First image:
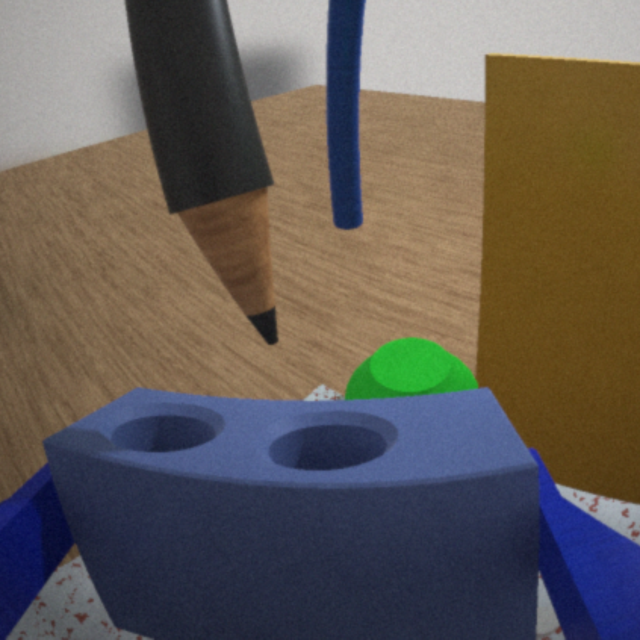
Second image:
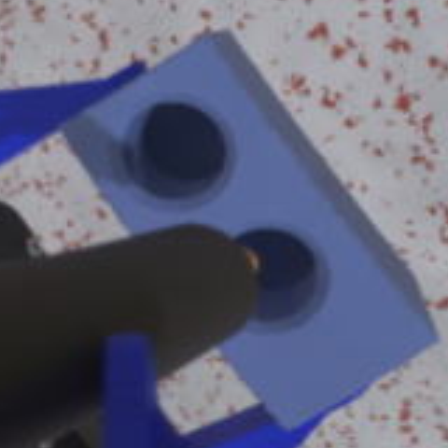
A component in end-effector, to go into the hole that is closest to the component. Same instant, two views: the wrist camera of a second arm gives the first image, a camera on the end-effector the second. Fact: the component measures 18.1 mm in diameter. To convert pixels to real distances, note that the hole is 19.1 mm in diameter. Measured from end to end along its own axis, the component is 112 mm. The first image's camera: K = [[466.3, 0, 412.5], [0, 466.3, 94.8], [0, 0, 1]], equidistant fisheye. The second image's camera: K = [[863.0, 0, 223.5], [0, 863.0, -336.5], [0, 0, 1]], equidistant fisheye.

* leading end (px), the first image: [273, 342]
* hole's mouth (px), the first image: [325, 437]
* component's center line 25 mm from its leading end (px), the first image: [222, 200]
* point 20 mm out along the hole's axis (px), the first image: [312, 322]
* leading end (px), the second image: [253, 258]
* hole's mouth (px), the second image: [264, 278]
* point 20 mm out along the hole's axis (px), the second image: [257, 314]
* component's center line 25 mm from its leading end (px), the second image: [194, 285]
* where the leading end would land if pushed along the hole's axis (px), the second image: [259, 234]
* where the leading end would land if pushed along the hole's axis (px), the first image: [284, 426]
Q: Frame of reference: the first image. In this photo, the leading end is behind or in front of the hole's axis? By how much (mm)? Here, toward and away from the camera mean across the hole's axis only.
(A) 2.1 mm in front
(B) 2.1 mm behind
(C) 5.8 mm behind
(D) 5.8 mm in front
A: C
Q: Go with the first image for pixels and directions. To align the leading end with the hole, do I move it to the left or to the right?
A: right
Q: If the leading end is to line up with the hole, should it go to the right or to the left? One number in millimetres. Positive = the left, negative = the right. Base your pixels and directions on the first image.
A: -6.5
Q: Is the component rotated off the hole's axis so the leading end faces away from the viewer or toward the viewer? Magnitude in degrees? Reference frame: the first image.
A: 5.4° away
